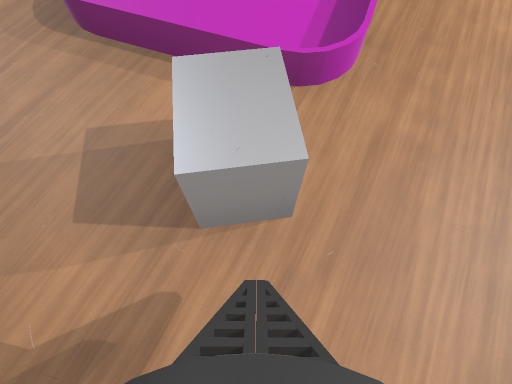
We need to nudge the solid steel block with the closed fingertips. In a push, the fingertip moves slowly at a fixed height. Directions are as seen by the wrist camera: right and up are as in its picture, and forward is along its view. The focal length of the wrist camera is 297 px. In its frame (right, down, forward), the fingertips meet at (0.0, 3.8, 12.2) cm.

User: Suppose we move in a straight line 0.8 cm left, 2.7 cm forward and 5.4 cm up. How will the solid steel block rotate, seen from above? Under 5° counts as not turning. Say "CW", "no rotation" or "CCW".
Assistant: no rotation

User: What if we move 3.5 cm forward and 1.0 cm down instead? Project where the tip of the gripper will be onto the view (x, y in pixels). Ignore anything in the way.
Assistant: (256, 283)

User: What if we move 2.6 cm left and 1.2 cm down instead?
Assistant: (192, 315)

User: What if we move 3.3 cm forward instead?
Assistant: (256, 265)

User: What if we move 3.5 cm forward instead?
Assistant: (256, 264)
